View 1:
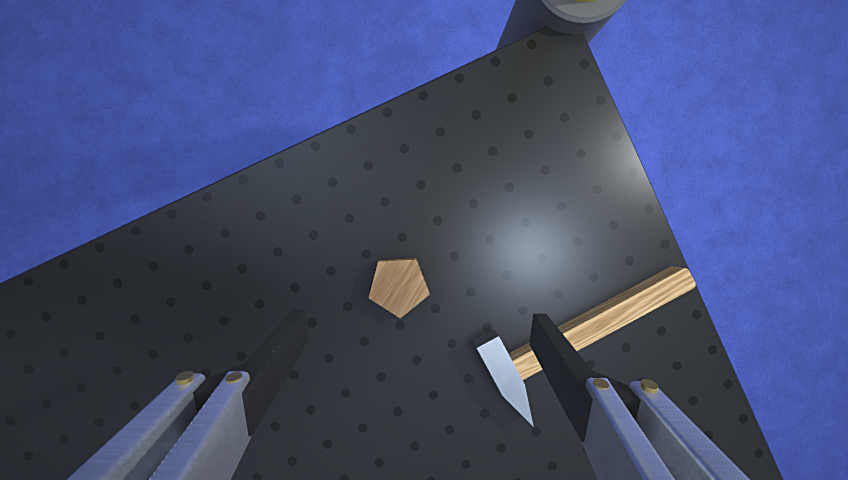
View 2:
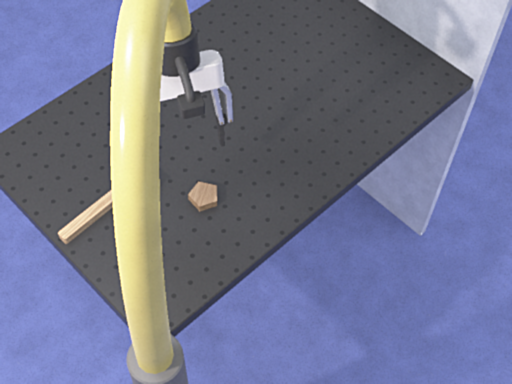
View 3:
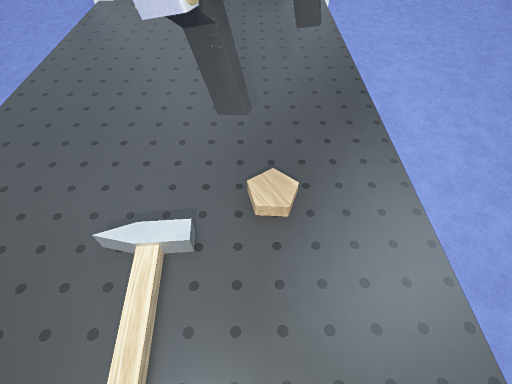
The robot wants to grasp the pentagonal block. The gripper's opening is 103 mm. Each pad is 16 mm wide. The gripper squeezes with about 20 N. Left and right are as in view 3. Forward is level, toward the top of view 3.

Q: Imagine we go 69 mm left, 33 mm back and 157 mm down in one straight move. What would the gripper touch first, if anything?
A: The hammer
